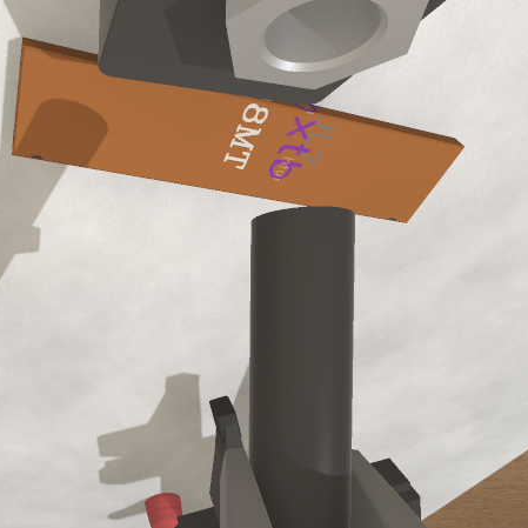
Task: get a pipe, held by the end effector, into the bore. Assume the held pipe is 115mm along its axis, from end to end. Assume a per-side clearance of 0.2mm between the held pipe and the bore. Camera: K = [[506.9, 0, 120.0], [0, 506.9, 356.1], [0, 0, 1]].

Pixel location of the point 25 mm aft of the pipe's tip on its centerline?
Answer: [299, 347]
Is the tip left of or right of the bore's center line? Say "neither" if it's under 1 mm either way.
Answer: Left
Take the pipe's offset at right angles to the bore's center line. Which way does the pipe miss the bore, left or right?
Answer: left
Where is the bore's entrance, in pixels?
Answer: [320, 38]
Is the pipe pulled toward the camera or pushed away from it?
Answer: pushed
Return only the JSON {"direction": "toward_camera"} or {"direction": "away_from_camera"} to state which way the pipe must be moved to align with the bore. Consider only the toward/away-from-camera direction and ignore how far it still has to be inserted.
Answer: {"direction": "toward_camera"}
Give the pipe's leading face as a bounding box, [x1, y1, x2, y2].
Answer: [251, 206, 355, 230]
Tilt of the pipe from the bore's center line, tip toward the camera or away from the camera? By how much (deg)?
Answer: Toward, 1°
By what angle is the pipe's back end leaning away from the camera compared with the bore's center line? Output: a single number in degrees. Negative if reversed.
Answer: +1
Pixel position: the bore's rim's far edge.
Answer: [318, 67]
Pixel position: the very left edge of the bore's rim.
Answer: [264, 48]
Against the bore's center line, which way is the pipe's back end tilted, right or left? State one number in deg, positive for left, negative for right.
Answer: -1
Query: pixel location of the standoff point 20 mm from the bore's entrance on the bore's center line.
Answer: [316, 149]
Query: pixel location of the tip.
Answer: [301, 219]
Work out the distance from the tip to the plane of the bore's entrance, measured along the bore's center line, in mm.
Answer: 30.8 mm
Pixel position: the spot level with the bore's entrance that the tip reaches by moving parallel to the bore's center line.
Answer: [306, 61]
